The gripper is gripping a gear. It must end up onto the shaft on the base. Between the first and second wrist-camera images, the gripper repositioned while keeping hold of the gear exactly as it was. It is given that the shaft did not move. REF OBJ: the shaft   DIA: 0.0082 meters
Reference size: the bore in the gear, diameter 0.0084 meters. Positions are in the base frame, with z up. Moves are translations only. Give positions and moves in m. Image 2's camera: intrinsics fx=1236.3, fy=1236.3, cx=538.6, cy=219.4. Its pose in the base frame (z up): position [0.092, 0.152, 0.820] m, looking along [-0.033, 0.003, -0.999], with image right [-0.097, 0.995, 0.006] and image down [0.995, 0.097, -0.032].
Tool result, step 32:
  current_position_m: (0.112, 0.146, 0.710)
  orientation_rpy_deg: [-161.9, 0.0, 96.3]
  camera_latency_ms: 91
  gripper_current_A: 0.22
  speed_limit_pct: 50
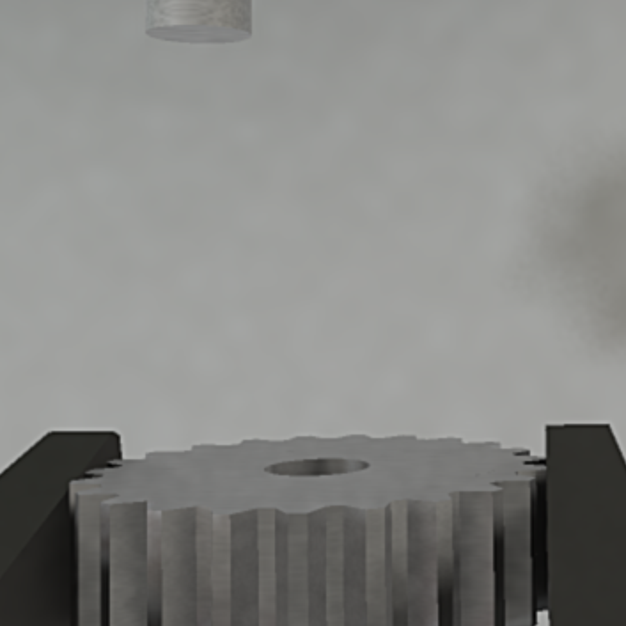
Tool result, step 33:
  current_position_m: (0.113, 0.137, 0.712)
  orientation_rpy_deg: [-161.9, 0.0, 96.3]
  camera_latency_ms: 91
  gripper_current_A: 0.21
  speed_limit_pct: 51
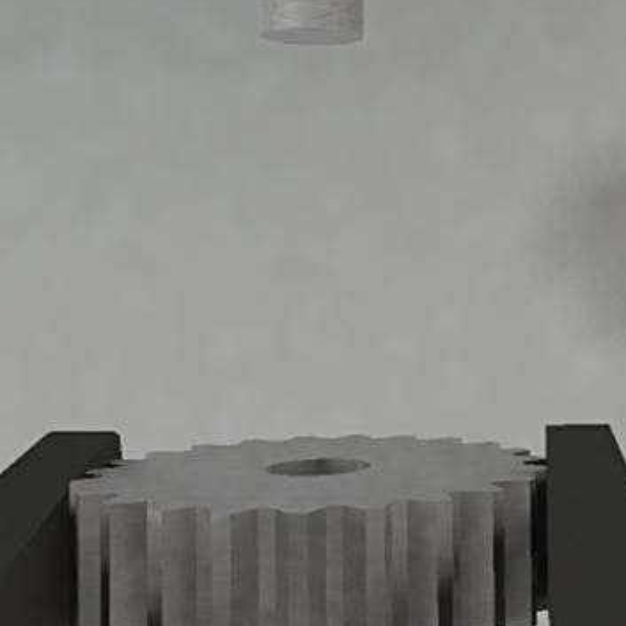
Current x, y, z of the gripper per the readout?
(0.113, 0.137, 0.712)
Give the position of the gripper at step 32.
(0.112, 0.146, 0.710)
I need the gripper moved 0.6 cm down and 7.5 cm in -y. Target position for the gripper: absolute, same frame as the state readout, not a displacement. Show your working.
Now at (0.113, 0.137, 0.712)
Move by (0.000, -0.075, -0.006)
x: 0.113 + 0.000 = 0.113
y: 0.137 - 0.075 = 0.062
z: 0.712 - 0.006 = 0.706
Final answer: (0.113, 0.062, 0.706)
